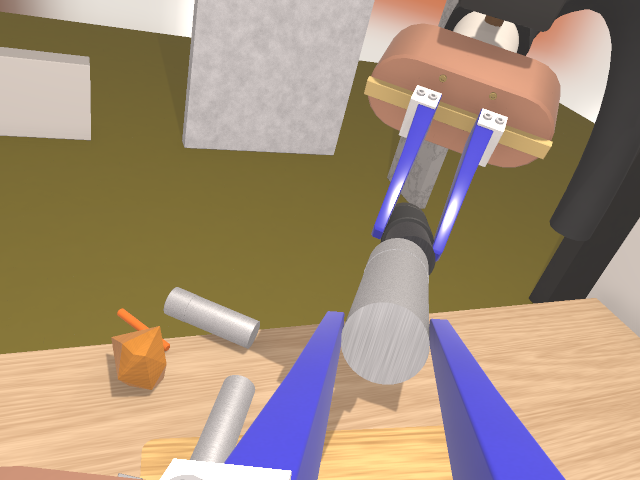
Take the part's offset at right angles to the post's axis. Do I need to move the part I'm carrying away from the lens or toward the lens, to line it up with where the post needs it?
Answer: I need to move it toward the lens.
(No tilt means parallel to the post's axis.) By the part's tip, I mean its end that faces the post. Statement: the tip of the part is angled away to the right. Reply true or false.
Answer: true
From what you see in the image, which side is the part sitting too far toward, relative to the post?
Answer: The left
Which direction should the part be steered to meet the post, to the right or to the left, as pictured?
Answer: It should be steered to the right.
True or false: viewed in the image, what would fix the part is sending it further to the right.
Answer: True
